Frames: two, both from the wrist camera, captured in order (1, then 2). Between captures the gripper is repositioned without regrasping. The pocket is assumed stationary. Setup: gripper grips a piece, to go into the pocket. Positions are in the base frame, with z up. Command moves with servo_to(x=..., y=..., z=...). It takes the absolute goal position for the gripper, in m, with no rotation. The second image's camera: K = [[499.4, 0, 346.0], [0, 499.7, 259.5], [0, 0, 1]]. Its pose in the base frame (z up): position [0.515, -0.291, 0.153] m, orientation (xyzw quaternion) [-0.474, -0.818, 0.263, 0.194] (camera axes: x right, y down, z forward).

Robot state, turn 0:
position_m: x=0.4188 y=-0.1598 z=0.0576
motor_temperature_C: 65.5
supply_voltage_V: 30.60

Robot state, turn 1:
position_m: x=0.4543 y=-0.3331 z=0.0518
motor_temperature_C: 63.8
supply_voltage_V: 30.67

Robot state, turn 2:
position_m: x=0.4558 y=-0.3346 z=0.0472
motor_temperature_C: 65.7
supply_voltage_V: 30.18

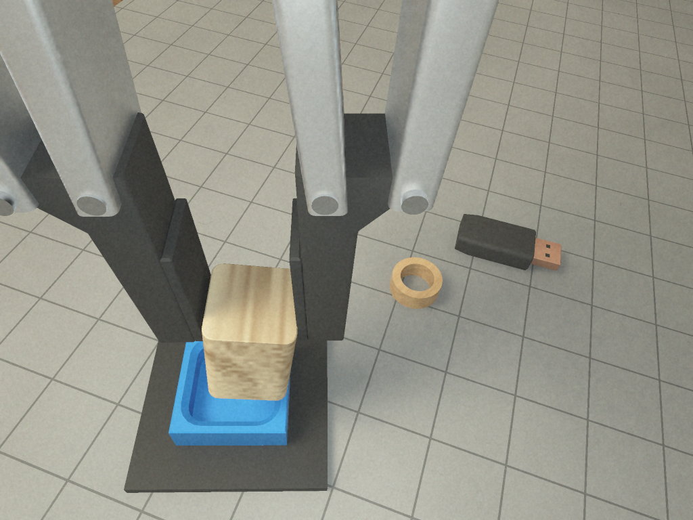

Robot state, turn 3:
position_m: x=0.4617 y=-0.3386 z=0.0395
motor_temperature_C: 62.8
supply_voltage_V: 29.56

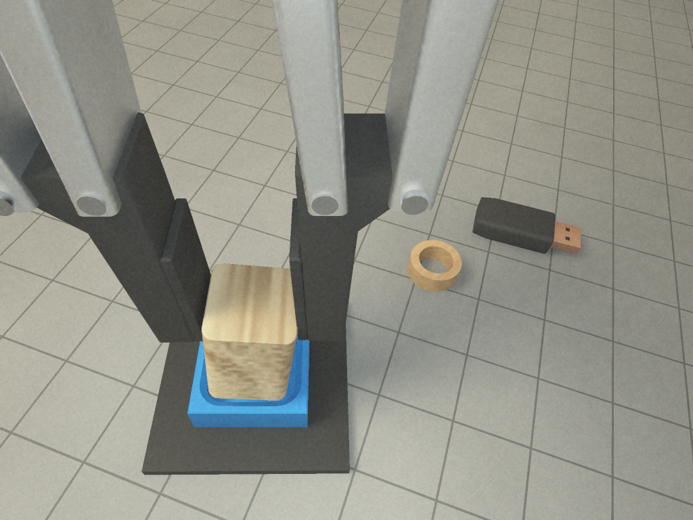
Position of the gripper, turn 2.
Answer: x=0.4558 y=-0.3346 z=0.0472

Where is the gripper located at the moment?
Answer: x=0.4617 y=-0.3386 z=0.0395

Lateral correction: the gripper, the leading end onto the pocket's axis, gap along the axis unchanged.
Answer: servo_to(x=0.4578, y=-0.3409, z=0.0395)
